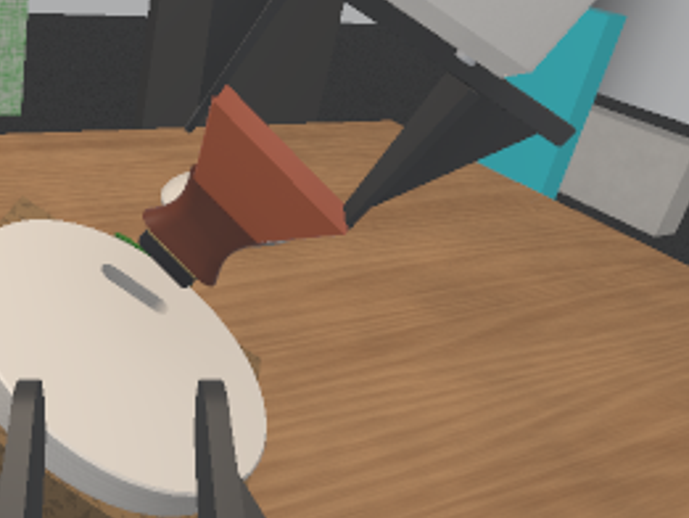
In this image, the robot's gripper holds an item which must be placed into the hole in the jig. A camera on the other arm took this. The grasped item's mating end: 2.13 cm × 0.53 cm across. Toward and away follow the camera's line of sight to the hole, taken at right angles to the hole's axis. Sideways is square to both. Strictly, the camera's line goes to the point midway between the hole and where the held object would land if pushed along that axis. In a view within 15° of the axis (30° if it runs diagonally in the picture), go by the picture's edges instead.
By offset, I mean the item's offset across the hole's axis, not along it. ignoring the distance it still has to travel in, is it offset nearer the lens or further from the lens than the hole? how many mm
further from the lens, 2.7 mm

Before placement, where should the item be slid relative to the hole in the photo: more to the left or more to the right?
It should be slid more to the left.

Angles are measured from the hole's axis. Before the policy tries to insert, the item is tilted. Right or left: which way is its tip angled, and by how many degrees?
Left, 9 degrees
